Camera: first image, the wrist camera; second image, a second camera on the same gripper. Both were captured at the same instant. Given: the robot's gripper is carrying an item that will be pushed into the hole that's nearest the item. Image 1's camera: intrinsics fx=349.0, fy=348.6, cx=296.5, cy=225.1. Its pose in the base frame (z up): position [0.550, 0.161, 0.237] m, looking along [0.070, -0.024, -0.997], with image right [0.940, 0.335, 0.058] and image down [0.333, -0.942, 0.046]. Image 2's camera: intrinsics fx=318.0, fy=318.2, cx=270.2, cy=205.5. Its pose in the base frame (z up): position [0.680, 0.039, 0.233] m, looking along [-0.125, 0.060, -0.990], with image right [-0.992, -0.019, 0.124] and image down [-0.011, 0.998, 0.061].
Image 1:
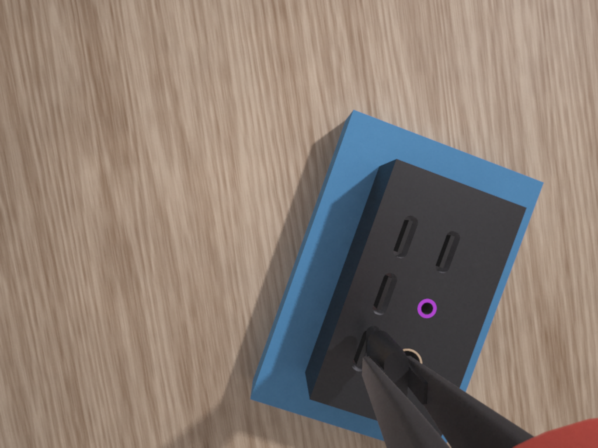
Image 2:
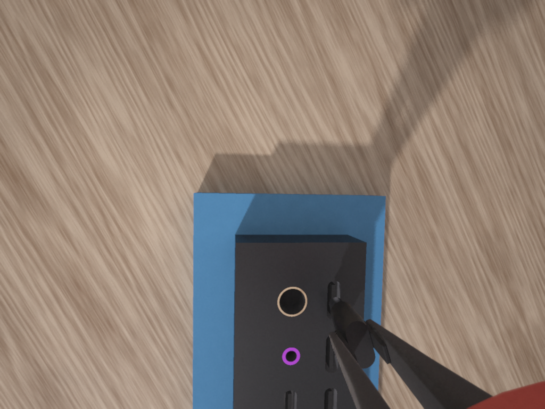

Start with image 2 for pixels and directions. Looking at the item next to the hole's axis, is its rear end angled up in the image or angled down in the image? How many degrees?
0 deg
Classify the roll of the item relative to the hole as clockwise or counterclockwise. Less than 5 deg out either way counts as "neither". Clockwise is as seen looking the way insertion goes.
counterclockwise
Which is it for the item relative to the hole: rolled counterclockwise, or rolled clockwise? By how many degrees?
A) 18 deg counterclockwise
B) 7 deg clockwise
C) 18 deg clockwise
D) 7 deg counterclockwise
A
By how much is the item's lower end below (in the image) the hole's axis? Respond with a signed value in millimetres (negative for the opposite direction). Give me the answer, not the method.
5.6
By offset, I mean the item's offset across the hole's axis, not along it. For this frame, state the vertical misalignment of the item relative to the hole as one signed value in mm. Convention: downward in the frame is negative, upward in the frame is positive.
-5.6 mm
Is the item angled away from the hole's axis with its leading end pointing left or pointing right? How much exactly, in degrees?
2 deg right
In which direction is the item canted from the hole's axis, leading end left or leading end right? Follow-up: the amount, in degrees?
2 deg right
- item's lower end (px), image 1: [372, 347]
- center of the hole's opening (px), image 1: [364, 350]
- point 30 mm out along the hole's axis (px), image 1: [381, 377]
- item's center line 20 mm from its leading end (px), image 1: [385, 365]
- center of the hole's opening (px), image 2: [333, 300]
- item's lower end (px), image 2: [339, 316]
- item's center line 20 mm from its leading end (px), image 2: [351, 332]
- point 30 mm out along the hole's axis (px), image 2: [353, 322]
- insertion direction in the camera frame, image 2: [-0.12, -0.06, 0.99]
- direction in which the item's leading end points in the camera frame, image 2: [-0.09, -0.06, 0.99]
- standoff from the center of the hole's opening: 9.6 mm
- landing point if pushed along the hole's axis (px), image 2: [333, 309]
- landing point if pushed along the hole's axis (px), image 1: [367, 340]
